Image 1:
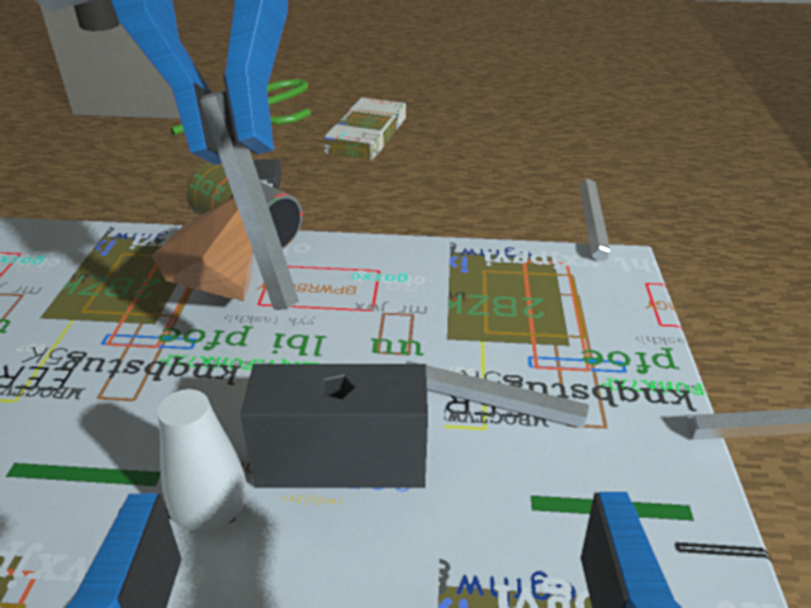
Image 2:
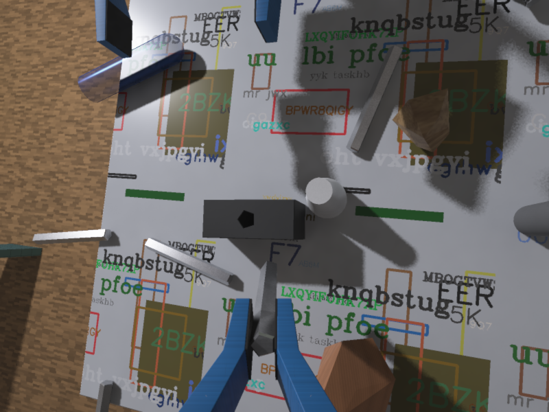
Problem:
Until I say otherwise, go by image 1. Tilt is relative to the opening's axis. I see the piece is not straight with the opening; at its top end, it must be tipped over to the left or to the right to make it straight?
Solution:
It must be tipped to the right.
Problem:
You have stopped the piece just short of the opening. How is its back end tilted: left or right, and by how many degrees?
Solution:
Left, 11°
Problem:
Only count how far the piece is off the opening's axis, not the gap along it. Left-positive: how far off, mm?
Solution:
15.5 mm
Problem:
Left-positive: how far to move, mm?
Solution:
-15.5 mm
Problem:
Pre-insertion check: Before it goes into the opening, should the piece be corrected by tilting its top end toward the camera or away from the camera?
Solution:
Its top end should be tilted 17° toward the camera.
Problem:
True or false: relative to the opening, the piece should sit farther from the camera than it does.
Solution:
False
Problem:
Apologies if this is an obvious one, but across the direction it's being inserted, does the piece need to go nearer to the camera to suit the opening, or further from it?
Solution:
nearer
